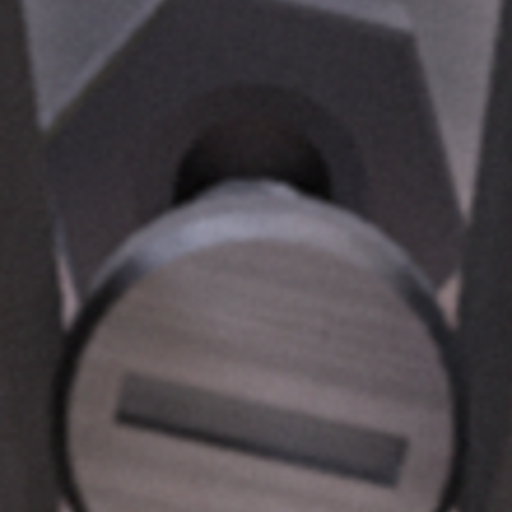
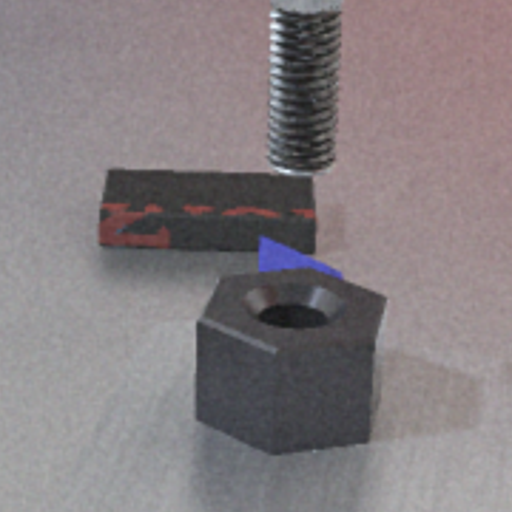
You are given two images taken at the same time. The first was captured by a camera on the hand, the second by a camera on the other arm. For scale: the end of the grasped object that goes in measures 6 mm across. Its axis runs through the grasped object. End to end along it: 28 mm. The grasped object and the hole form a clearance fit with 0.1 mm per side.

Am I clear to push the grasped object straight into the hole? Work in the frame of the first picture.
Yes. It's lined up and straight, so push it straight in.
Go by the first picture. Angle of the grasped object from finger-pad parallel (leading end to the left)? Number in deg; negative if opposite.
1
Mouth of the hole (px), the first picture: (252, 203)
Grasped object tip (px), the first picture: (251, 264)
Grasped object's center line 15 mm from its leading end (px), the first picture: (256, 342)
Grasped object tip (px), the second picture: (301, 165)
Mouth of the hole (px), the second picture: (293, 305)
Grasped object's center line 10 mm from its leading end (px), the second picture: (304, 52)
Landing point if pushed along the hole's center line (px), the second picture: (294, 305)
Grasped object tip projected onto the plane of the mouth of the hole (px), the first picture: (252, 206)
